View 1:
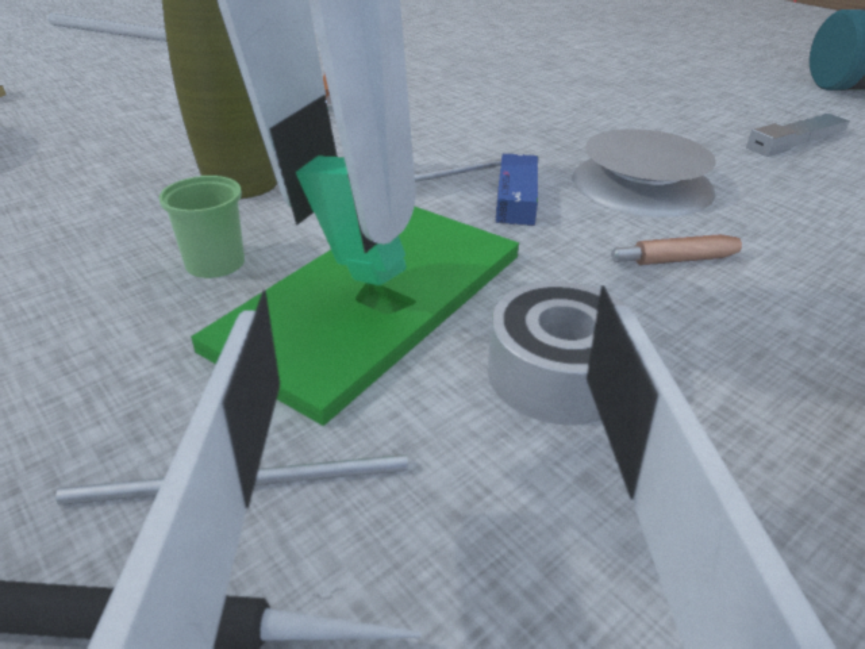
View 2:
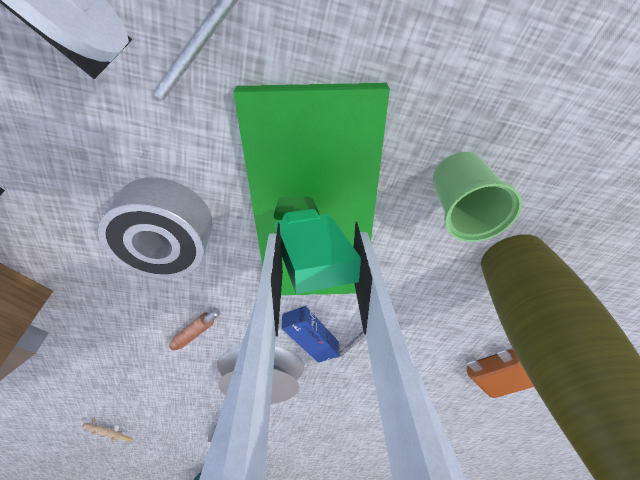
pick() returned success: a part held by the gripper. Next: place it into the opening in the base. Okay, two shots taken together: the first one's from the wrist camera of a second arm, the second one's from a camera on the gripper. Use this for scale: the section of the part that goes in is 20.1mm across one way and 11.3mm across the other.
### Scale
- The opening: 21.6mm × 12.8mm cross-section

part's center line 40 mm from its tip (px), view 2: (328, 276)
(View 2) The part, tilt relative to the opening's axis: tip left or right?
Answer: left
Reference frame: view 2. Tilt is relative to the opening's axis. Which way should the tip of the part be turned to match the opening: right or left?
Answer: Right
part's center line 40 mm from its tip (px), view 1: (331, 165)
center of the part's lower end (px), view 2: (299, 221)
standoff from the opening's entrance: 10 mm
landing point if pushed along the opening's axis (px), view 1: (377, 297)
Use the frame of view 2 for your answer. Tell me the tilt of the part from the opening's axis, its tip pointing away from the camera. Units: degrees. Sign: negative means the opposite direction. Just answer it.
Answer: +11
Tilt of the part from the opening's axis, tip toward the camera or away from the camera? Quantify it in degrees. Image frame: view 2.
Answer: away, 11 degrees
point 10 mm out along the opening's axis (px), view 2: (295, 222)
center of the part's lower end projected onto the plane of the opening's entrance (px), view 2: (300, 208)
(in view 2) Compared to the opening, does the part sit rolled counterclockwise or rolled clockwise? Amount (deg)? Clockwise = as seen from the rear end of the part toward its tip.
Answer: clockwise, 2 degrees
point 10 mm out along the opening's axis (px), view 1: (381, 274)
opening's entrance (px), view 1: (382, 298)
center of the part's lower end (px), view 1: (376, 273)
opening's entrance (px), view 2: (296, 208)
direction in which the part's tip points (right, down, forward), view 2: [-0.28, -0.51, 0.81]
